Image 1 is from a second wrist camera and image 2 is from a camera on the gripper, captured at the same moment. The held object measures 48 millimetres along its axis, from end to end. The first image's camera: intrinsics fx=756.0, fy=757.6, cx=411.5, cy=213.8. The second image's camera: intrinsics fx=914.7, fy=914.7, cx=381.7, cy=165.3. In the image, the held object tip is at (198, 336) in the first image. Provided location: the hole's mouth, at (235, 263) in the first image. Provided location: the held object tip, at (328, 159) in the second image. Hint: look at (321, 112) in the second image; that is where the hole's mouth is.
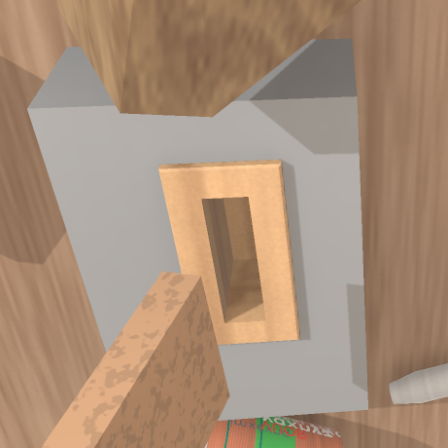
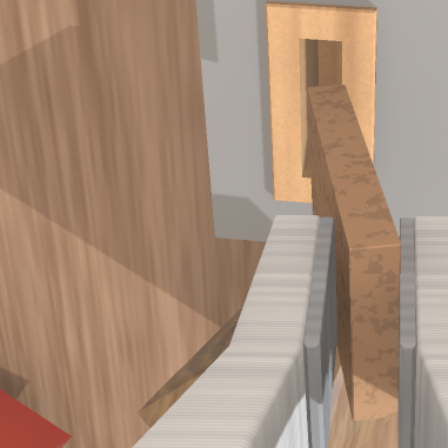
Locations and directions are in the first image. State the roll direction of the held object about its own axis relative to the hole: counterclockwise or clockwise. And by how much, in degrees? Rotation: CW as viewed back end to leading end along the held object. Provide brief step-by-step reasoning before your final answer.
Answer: Across its leading end, its midline runs from (180, 334) to (216, 339)
Matched to the hole, that would run from (180, 333) to (216, 339)
So it's rolled about 1° counterclockwise
Answer: 1° counterclockwise
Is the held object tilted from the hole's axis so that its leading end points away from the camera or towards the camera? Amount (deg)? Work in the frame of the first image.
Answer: 5° towards
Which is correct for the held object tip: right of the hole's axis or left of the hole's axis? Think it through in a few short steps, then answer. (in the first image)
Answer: Leading end at (198, 336), hole at (235, 263)
Gap along the axis ≈ 17.9 mm
Pushed straight in, it lands at (211, 265)
Its miss has a component of 23.9 px left
Scale that way ≈ 5.66 px/mm
Offset = 23.9 / 5.66 = 4.2 mm
Answer: Left
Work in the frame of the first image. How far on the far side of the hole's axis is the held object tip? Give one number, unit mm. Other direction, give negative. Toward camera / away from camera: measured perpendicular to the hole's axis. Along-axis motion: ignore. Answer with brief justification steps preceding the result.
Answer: The first image: leading end at (198, 336), hole at (235, 263)
The second image: leading end at (328, 159), hole at (321, 112)
Let g be the gap along the axis, d the offset away from the first image's camera, and s the offset to the right in the first image
s ≈ -4.2 mm
In the first image it looks 12.3 mm out along the axis: 0.64 g + 0.77 d + 0.02 s = 12.3
In the second image it looks 7.0 mm out along the axis: 0.47 g - 0.88 d + 0.08 s = 7.0
Solving: g = 17.9 mm, d = 1.2 mm
Answer: 1.2
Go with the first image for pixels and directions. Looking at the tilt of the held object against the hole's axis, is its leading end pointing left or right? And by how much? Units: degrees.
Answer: 16° right
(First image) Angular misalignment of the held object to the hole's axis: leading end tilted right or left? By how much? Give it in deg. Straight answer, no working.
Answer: 16° right
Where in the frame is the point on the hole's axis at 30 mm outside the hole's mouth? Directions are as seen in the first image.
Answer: (218, 392)
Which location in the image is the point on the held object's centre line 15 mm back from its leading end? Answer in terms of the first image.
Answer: (156, 410)
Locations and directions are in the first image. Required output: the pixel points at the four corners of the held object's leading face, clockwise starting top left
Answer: (163, 270), (201, 275), (230, 394), (196, 389)
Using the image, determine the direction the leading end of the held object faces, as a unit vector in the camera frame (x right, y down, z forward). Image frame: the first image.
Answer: [0.19, -0.59, 0.78]
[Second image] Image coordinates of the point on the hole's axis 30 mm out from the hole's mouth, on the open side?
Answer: (288, 194)
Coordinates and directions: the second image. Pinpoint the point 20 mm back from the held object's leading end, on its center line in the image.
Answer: (344, 220)
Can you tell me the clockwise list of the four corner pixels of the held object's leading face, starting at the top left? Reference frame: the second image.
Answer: (306, 86), (344, 84), (347, 225), (313, 229)
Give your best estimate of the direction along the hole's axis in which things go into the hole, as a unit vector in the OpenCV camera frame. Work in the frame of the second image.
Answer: [0.12, -0.49, 0.86]
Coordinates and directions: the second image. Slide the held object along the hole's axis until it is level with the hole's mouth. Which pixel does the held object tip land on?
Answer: (344, 113)
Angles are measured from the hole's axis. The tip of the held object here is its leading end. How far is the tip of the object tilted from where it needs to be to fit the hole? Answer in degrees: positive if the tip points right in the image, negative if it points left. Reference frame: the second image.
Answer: -15°
